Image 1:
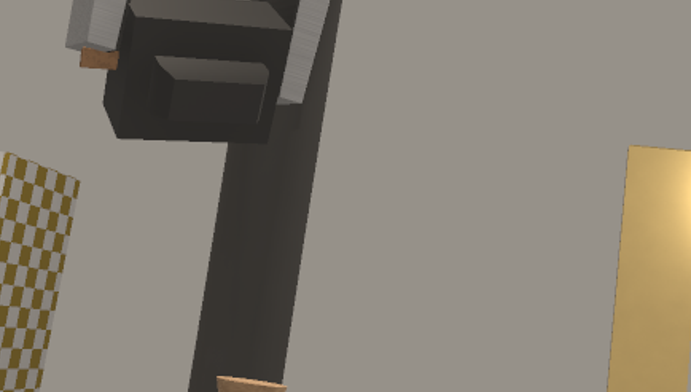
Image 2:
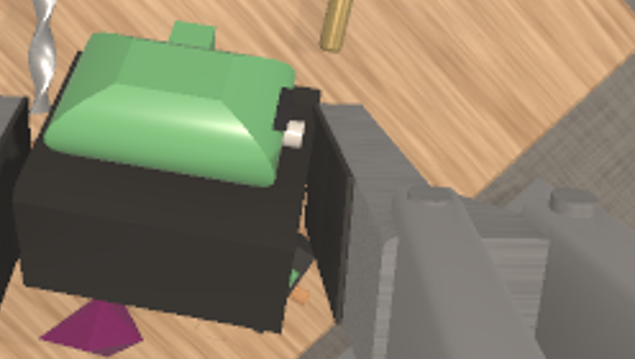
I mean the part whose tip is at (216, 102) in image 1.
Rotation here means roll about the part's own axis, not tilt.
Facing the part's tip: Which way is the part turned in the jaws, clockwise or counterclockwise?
Counterclockwise
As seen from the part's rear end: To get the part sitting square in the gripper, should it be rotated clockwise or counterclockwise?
Counterclockwise
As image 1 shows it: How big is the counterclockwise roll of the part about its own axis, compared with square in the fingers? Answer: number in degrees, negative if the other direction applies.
12.3
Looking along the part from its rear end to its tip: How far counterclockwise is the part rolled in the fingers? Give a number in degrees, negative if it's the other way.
-12.3
